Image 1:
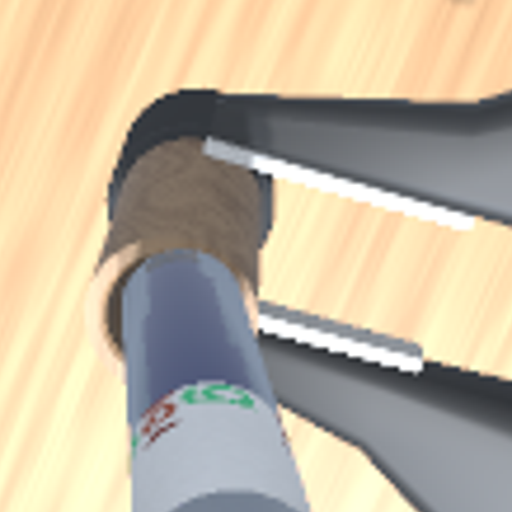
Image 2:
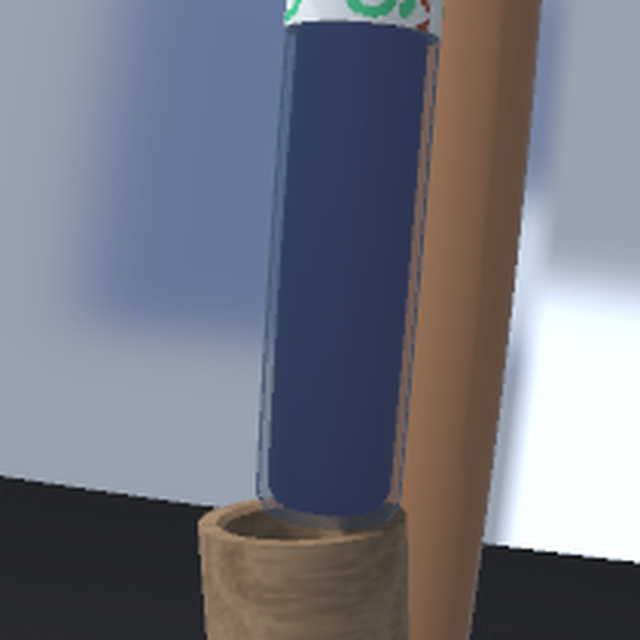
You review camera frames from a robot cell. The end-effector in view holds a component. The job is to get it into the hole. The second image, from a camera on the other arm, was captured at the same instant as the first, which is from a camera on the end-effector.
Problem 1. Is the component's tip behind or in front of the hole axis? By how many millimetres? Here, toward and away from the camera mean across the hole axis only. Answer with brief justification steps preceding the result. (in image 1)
Image 1: tip at (181, 304), hole at (171, 318)
Image 2: tip at (327, 507), hole at (302, 517)
Let g be the gap along the axis, d the offset away from image 1's camera, and s the offset to the right in image 1
s ≈ 0.7 mm
In image 1 it looks -1.4 mm out along the axis: 0.39 g + 0.92 d - 0.01 s = -1.4
In image 2 it looks 0.7 mm out along the axis: 0.97 g - 0.01 d - 0.24 s = 0.7
Solving: g = 0.9 mm, d = -1.9 mm
Answer: 1.9 mm in front
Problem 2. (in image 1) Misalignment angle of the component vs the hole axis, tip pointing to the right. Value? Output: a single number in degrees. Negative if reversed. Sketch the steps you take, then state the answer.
Tip at (181, 304)
30 mm back along its center line: (204, 430)
If it were straight, that would be at (157, 459)
The difference has a component of 41.9 px to the right
At about 13.96 px/mm, that's 41.9 / 13.96 = 3.0 mm
Its tail end leans asin(3.0 / 30) = 6° that way, so its tip points to the left
Answer: -6
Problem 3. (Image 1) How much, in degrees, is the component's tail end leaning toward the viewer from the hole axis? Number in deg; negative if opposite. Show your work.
Tip at (181, 304)
30 mm back along its center line: (204, 430)
If it were straight, that would be at (157, 459)
The difference has a component of 34.5 px toward the viewer
At about 12.17 px/mm, that's 34.5 / 12.17 = 2.8 mm
Its tail end leans asin(2.8 / 30) = 5° that way, so its tip points away from the viewer
Answer: 5
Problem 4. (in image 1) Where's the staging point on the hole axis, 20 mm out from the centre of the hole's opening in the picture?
(154, 414)
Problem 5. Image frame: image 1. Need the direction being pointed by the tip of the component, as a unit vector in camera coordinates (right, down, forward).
[-0.14, -0.11, 0.98]
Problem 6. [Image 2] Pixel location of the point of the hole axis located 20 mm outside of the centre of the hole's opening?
(291, 252)
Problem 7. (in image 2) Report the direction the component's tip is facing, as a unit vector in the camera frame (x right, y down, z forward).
[-0.08, 0.96, 0.27]
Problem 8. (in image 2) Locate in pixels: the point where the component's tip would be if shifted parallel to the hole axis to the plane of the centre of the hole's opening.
(328, 518)
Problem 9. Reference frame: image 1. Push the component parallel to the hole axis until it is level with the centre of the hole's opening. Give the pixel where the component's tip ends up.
(182, 301)
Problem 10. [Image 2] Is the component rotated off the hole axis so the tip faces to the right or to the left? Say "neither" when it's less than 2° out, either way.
left
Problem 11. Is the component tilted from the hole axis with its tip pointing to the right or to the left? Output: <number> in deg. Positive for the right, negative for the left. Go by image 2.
-6
